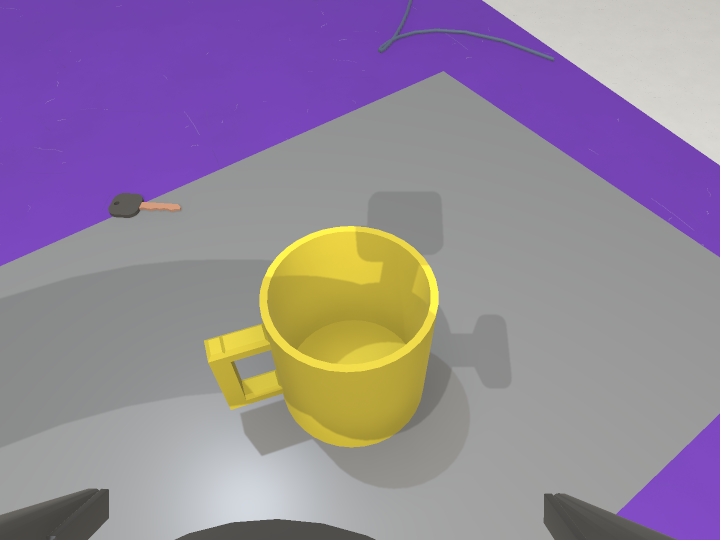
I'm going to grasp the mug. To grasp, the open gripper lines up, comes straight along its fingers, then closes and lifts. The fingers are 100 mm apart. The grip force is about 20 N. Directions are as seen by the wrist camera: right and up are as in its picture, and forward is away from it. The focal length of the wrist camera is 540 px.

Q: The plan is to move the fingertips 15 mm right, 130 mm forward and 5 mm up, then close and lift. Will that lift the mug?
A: No

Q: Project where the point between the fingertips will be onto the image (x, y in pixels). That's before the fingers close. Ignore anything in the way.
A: (375, 375)
